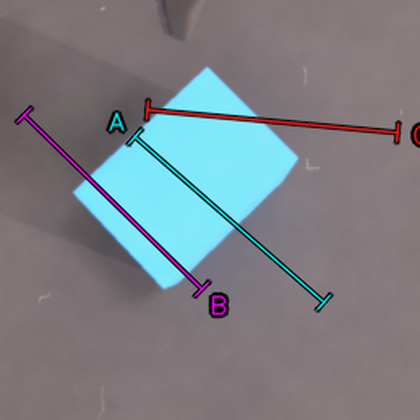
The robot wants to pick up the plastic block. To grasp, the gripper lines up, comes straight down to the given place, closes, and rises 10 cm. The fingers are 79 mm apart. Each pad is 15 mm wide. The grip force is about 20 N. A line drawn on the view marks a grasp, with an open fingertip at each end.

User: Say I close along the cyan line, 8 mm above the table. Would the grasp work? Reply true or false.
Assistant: true
